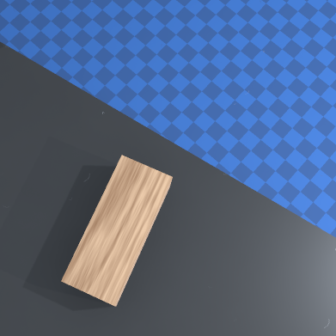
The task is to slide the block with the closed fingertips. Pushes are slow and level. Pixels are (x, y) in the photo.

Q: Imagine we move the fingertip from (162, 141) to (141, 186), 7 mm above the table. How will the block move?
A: It slides along with almost no turn.
